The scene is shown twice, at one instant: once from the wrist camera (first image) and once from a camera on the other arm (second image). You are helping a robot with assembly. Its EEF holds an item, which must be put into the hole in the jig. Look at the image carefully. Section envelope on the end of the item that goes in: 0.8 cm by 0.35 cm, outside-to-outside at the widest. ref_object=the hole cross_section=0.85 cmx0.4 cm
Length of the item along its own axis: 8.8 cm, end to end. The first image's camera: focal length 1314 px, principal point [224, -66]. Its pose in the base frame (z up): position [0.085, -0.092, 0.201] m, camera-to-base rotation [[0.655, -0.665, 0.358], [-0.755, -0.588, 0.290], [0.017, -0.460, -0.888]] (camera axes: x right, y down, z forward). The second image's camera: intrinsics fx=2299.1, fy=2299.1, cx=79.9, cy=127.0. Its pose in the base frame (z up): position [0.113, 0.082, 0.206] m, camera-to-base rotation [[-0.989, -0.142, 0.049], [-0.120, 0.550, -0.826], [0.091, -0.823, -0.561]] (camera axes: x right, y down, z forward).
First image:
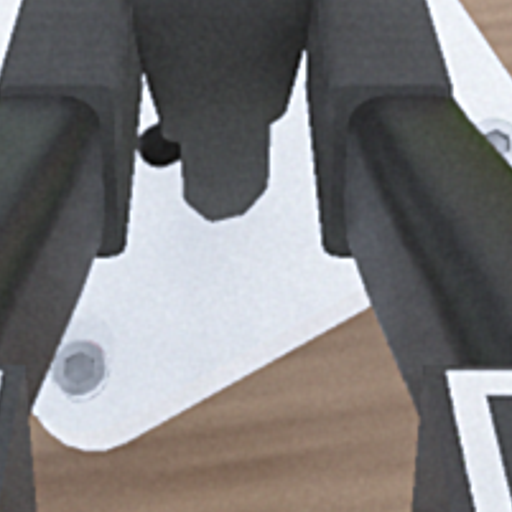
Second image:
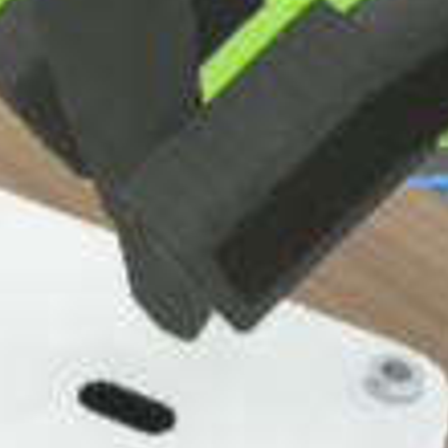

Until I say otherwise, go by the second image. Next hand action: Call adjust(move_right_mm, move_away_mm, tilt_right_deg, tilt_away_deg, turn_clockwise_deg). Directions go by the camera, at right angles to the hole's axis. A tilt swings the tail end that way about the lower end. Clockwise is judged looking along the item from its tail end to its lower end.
adjust(-3.3, -8.5, 13, 13, -13)
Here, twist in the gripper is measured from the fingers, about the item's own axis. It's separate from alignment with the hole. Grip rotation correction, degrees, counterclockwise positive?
-16°
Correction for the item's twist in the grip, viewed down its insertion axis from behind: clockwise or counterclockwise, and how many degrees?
Clockwise 16°
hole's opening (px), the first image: [180, 135]
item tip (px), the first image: [225, 210]
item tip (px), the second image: [177, 328]
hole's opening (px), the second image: [126, 407]
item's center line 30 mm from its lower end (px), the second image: [123, 82]
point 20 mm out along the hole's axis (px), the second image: [152, 215]
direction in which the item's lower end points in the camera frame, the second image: [0.17, 0.69, 0.70]
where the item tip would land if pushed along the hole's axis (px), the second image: [174, 348]
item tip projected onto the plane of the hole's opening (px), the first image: [225, 217]
